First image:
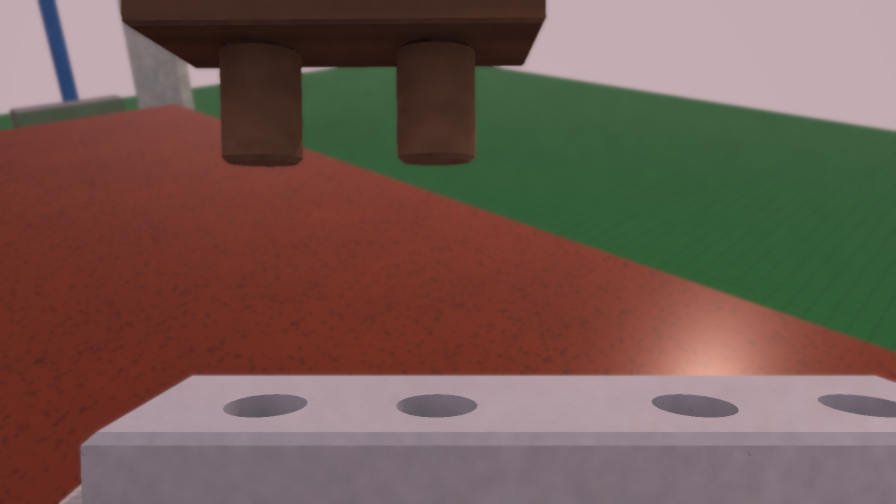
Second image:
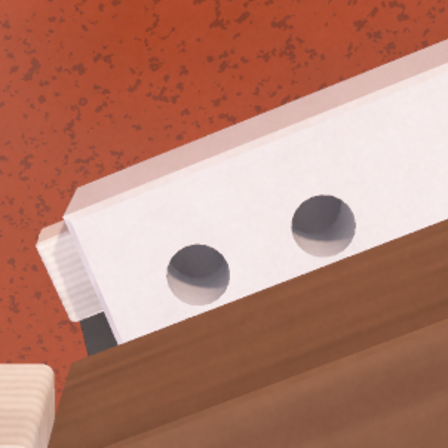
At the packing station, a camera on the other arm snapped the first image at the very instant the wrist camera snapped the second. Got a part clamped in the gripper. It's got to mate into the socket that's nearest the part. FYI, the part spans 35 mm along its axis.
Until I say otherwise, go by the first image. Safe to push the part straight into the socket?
Yes. It's lined up and straight, so guide it straight in.

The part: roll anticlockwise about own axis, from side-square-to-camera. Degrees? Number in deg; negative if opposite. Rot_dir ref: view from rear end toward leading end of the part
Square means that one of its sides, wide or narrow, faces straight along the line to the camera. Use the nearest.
-9
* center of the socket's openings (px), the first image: [351, 405]
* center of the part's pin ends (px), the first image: [349, 163]
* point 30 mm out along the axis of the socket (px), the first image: [349, 146]
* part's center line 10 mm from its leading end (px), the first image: [348, 75]
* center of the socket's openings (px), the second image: [260, 250]
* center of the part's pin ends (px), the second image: [279, 320]
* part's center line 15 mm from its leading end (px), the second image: [293, 375]
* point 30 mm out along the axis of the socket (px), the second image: [281, 327]
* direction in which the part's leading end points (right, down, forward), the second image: [0.04, -0.11, 0.99]
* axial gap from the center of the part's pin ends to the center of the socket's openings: 28 mm
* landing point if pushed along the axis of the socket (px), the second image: [260, 250]
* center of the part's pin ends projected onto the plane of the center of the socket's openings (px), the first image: [351, 404]
